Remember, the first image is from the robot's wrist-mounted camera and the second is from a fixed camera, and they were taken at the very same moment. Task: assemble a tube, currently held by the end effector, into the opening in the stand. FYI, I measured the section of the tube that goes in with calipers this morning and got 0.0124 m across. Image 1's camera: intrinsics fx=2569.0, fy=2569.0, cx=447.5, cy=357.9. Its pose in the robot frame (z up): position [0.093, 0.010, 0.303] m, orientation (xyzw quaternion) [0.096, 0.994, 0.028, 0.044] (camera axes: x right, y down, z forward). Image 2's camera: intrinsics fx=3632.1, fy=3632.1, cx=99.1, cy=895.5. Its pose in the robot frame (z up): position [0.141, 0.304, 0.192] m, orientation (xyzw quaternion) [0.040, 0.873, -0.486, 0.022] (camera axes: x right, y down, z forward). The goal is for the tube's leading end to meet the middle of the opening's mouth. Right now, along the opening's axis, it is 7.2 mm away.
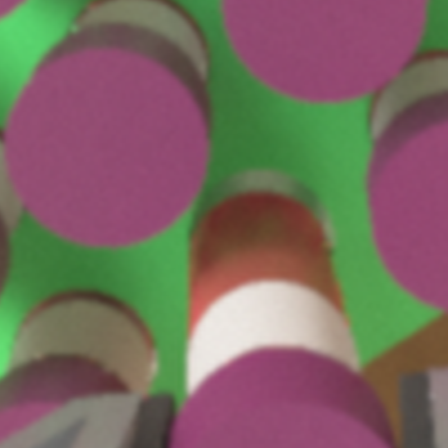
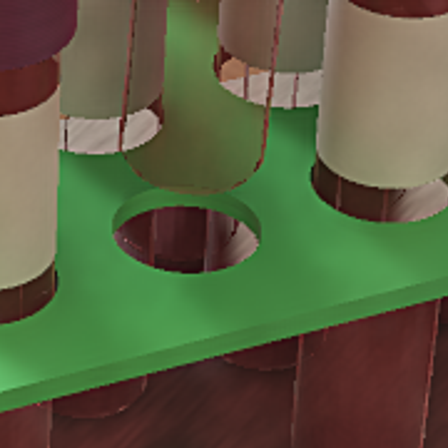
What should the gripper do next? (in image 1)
Swing the tube's tail end 2.2° left, pivoting on its leading end. Then slide it straight in.
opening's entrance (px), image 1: (261, 241)
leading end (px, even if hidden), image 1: (260, 257)
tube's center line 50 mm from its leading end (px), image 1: (280, 430)
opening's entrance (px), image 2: (186, 228)
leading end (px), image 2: (191, 157)
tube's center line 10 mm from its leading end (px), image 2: (201, 55)
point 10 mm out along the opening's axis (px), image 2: (192, 130)
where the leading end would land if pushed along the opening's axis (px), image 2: (187, 227)
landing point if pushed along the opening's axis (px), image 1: (261, 238)
